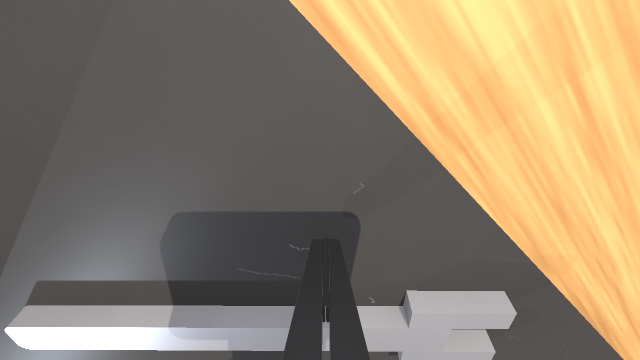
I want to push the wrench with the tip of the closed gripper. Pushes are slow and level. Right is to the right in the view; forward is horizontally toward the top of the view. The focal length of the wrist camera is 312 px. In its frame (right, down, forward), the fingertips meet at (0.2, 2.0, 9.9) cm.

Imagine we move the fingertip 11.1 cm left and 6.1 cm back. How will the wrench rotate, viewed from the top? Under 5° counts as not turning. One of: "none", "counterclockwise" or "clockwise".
counterclockwise

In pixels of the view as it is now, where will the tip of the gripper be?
(64, 344)

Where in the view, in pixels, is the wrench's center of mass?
(277, 328)
